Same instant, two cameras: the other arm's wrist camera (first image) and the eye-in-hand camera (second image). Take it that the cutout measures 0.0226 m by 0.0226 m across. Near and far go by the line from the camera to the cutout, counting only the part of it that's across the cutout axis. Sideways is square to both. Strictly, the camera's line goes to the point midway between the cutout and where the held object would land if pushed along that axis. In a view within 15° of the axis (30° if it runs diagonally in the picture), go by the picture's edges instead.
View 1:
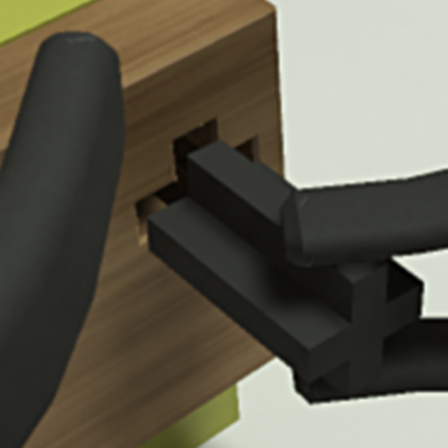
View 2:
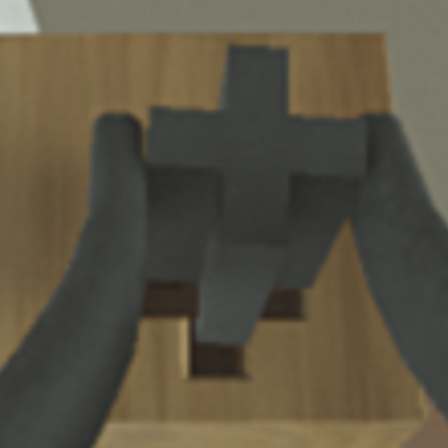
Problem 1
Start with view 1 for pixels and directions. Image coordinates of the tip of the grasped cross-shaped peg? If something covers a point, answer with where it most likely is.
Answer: [205, 204]

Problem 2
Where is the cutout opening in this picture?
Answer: [199, 189]

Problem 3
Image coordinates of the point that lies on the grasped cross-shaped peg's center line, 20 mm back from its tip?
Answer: [290, 271]

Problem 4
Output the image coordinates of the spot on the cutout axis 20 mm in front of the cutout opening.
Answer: [283, 254]

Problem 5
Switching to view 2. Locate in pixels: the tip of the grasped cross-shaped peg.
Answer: [226, 260]

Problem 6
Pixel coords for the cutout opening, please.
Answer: [214, 289]

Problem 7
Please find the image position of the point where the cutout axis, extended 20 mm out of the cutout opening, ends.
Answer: [226, 236]

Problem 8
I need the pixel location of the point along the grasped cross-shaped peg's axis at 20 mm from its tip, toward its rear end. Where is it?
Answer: [240, 202]

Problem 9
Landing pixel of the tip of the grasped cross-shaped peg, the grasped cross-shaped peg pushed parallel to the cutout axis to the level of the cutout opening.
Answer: [223, 271]

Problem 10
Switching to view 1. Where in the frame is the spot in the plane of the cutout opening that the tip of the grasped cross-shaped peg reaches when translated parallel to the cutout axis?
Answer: [186, 189]

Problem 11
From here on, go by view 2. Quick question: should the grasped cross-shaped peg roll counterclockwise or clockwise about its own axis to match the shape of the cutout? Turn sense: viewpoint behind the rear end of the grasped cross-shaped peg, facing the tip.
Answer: counterclockwise

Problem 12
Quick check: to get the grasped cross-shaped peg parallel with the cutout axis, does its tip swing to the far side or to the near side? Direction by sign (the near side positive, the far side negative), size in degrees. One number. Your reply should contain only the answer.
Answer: 0.0

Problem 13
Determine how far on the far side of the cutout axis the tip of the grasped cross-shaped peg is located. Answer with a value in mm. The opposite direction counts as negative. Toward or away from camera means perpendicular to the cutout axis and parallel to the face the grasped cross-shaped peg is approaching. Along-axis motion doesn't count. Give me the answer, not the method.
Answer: 3

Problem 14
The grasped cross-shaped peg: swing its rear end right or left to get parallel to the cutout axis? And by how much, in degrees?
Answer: 0.0 degrees

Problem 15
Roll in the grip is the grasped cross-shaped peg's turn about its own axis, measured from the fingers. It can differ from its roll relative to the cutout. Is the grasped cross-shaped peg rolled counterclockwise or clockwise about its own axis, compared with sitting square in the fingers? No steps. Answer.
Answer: clockwise

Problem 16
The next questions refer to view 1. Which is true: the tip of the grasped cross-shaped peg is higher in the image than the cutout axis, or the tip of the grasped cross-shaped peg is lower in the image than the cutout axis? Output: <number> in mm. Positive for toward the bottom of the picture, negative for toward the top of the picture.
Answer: 1
